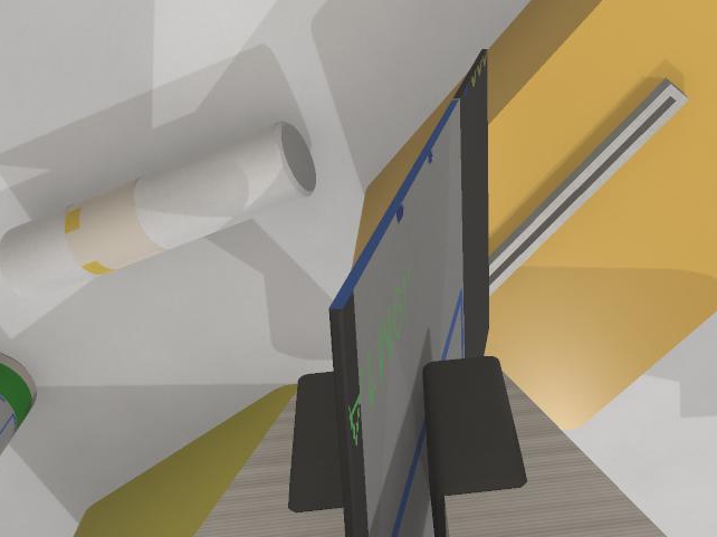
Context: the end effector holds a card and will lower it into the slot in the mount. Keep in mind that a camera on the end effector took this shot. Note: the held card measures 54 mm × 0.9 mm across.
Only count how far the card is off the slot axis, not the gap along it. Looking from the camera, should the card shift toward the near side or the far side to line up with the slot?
Far side

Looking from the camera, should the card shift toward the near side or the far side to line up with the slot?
Far side

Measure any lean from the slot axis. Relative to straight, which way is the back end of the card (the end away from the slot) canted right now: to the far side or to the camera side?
Camera side

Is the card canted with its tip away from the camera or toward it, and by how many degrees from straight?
Tip away from the camera, 9°

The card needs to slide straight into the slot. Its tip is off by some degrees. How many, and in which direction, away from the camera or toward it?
9 degrees, away from the camera.

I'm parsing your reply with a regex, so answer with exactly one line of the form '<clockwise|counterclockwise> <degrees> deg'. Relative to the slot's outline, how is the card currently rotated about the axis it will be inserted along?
counterclockwise 41 deg

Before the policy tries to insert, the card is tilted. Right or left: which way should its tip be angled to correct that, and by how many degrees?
Left, 8 degrees

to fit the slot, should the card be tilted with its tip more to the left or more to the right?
left

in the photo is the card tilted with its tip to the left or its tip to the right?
right

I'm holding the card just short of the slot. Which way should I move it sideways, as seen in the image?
Right.

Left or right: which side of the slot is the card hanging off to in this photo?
left

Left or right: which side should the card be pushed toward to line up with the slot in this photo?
right
